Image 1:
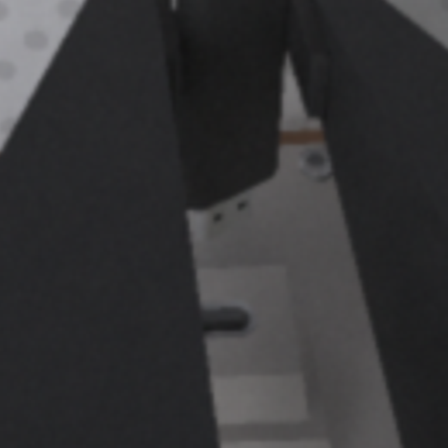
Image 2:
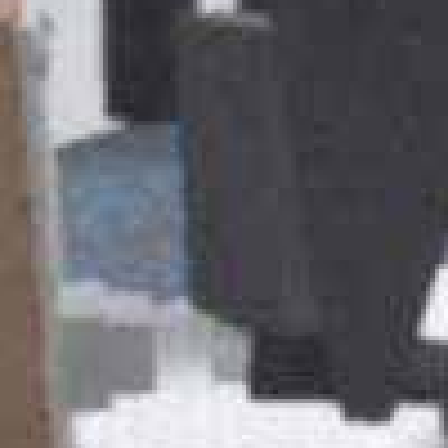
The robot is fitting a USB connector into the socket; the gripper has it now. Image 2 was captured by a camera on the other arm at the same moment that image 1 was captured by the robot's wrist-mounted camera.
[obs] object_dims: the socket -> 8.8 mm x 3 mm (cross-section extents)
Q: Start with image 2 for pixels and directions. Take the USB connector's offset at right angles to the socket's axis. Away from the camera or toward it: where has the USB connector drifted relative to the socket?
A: Toward it
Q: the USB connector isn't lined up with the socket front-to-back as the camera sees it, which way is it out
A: forward, toward the camera
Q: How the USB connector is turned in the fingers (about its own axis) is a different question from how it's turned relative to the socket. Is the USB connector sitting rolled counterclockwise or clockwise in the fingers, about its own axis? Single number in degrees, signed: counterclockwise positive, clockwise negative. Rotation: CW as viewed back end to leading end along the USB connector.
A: 29
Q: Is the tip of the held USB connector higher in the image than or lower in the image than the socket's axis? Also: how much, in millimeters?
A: 5.1 mm lower
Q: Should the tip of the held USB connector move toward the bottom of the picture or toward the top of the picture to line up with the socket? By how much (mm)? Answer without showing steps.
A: 5.1 mm up
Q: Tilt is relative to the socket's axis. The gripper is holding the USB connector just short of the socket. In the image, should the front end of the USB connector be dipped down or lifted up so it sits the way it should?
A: down
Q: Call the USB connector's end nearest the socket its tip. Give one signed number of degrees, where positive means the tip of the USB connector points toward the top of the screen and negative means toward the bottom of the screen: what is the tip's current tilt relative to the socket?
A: 5
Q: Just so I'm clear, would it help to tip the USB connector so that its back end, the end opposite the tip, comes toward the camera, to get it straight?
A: No
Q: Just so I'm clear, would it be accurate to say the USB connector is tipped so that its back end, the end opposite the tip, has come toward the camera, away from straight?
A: Yes
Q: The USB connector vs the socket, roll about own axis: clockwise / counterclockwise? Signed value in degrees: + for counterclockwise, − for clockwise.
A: 32
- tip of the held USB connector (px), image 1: (223, 224)
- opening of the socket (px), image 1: (215, 319)
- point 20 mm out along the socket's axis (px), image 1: (195, 198)
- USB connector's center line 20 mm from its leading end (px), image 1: (229, 92)
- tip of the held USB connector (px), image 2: (210, 365)
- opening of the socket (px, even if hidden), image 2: (152, 341)
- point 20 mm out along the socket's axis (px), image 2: (261, 334)
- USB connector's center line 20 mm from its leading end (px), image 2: (320, 368)
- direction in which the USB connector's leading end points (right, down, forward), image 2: [-1.00, -0.03, 0.00]
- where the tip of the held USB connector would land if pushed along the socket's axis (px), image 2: (154, 369)
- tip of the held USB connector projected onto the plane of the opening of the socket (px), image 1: (232, 284)
